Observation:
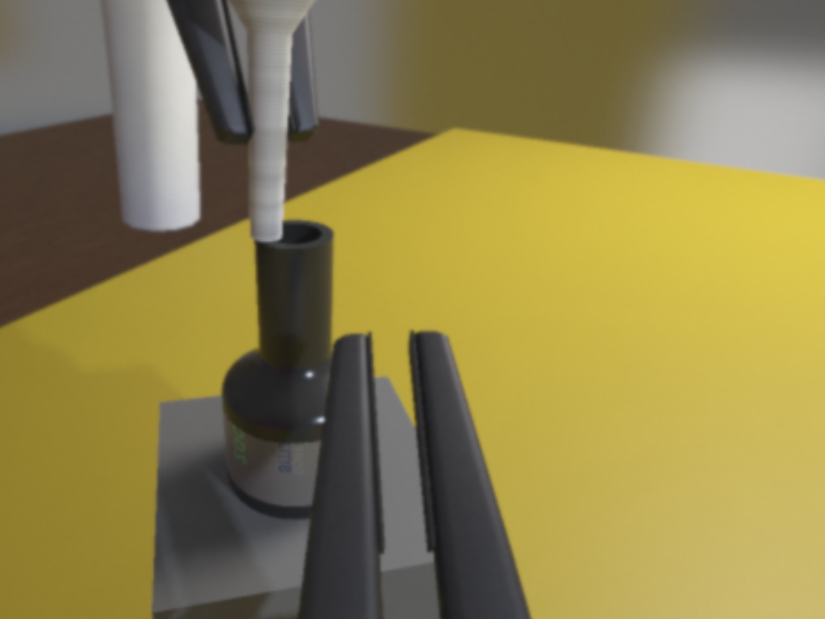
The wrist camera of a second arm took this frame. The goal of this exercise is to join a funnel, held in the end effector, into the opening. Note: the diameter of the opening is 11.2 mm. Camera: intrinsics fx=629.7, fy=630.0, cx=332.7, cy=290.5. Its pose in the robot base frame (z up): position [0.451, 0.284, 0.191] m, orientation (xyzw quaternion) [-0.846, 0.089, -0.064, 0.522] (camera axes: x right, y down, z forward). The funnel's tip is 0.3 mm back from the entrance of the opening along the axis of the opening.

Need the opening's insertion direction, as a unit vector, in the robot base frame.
[0.00, 0.00, -1.00]
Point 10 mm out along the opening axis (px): (293, 184)

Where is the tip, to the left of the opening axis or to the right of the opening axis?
Left

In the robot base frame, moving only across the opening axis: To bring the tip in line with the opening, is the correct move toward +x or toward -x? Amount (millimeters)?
+x, 6 mm
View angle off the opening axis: 69°
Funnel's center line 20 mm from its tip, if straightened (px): (262, 132)

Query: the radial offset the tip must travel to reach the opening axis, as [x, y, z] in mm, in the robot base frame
[5.7, 1.0, 0.0]
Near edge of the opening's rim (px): (294, 244)
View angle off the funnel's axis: 69°
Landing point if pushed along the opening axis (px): (265, 237)
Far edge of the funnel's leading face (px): (265, 230)
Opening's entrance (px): (294, 233)
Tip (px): (265, 235)

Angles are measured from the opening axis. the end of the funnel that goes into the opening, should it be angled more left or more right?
right

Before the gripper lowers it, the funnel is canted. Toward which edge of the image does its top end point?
Right
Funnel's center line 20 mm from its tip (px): (267, 132)
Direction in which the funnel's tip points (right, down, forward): [-0.06, 0.90, 0.43]
